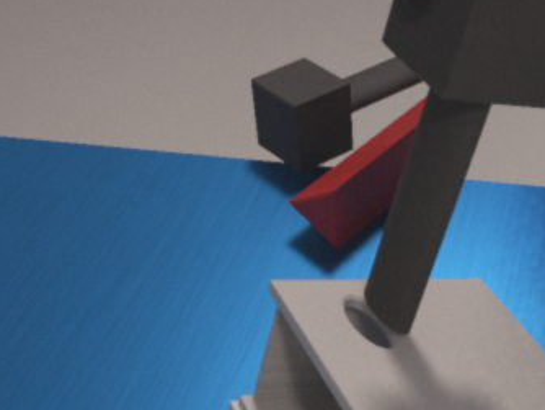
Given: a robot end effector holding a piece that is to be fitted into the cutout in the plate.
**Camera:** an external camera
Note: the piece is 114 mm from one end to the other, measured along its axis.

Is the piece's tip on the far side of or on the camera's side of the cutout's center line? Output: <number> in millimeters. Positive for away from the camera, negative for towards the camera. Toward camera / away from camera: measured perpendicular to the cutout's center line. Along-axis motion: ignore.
+4.4
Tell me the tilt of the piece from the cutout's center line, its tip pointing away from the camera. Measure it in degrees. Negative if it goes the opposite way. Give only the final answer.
0
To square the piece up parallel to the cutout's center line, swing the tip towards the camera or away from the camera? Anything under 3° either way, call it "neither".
neither
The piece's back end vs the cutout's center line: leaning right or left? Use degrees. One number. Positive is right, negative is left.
0
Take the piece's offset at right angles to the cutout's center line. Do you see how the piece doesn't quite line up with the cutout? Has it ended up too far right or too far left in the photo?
It's ended up too far right.
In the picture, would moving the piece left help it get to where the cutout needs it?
Yes
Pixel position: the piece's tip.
(386, 310)
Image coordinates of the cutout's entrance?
(369, 320)
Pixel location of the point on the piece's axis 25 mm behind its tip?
(409, 243)
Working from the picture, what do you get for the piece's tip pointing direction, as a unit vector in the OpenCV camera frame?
[-0.25, 0.79, 0.55]
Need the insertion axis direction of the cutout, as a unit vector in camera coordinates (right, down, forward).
[-0.25, 0.79, 0.55]
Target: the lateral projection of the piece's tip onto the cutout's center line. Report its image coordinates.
(372, 312)
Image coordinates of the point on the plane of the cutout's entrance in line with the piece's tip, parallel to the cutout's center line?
(384, 318)
